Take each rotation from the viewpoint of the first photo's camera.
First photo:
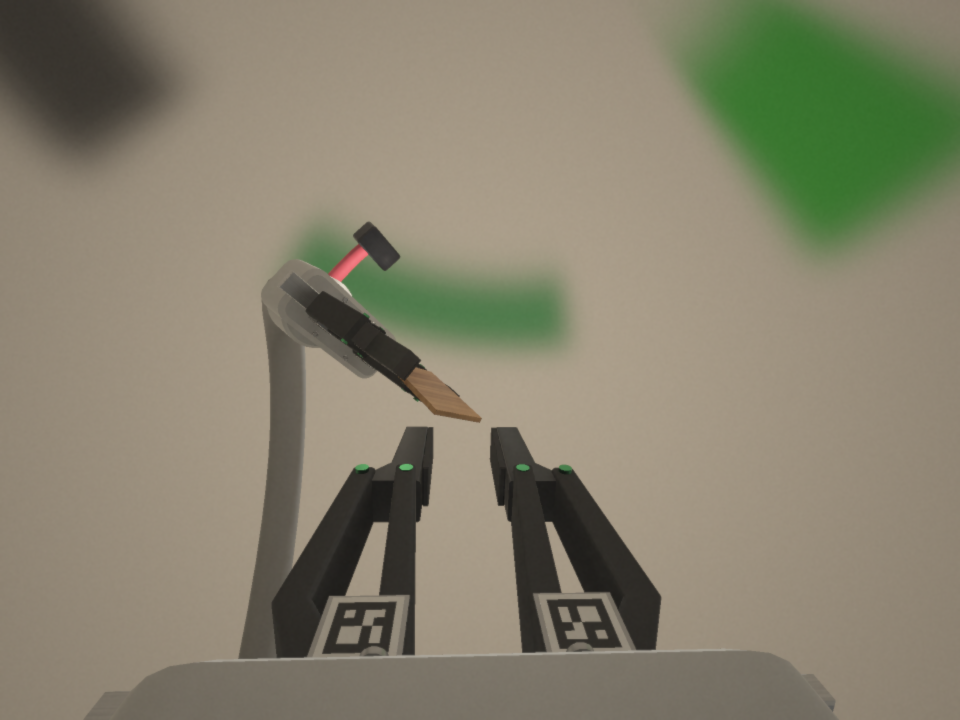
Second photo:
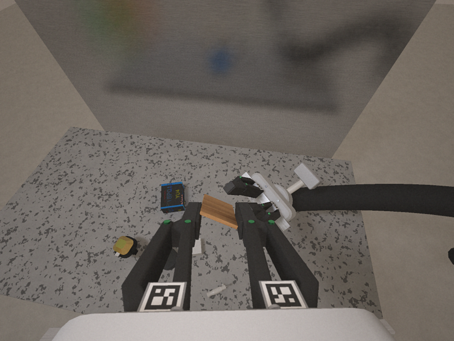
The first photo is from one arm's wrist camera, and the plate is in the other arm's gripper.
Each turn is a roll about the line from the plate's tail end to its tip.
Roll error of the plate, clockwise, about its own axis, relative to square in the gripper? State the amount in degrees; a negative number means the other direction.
-22.4

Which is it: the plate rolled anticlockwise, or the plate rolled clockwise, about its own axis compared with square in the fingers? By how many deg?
22.4° anticlockwise
